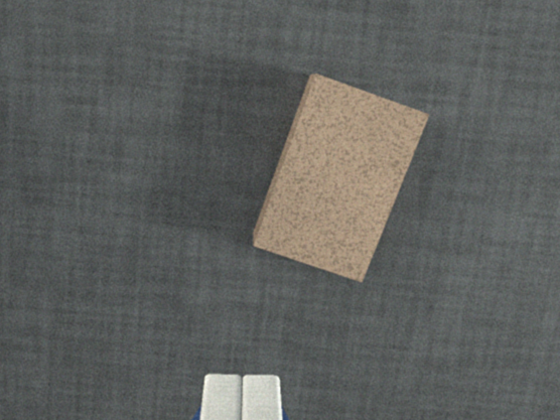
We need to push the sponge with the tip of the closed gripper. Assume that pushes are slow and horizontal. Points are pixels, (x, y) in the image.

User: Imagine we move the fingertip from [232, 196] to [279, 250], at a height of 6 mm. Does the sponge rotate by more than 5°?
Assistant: Yes.
